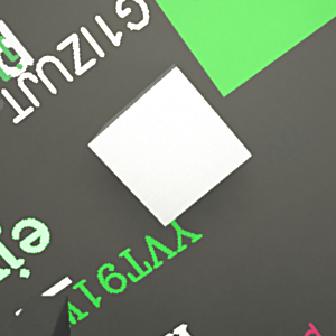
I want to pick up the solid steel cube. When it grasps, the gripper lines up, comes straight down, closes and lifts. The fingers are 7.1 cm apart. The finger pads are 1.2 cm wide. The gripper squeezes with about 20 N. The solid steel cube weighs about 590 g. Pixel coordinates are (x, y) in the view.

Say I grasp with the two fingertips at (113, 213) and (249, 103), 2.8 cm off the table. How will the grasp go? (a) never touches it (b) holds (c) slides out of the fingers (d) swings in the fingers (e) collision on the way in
b
